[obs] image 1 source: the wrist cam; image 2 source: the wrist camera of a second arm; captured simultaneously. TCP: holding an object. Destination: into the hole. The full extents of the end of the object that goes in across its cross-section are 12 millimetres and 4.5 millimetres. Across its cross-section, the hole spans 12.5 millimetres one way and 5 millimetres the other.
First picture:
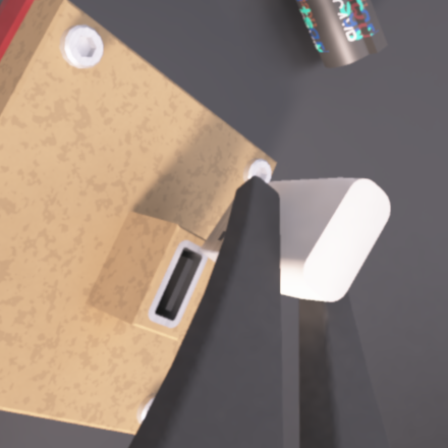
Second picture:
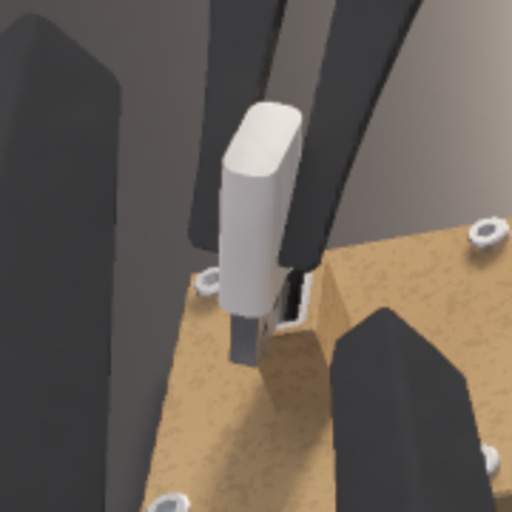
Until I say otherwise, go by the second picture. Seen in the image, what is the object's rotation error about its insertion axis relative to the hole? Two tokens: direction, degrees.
clockwise 10.7
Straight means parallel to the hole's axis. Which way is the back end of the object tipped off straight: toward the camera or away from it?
The back end is tipped toward the camera.
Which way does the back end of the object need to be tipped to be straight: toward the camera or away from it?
The back end needs to be tipped away from the camera.
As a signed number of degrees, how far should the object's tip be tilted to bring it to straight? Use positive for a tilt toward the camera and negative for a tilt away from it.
+7.4°
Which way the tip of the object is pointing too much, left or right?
It points too much to the left.
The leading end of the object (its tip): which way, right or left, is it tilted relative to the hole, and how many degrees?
Left, 18.1°
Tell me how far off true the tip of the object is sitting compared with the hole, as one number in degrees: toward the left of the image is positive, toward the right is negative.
18.1°
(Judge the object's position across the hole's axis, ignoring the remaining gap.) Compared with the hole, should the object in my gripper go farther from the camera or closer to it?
It should go farther from the camera.
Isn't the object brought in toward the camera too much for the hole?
Yes
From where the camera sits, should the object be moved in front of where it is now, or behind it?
behind
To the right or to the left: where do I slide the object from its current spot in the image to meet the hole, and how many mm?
To the right, 6.9 mm
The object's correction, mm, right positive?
6.9 mm
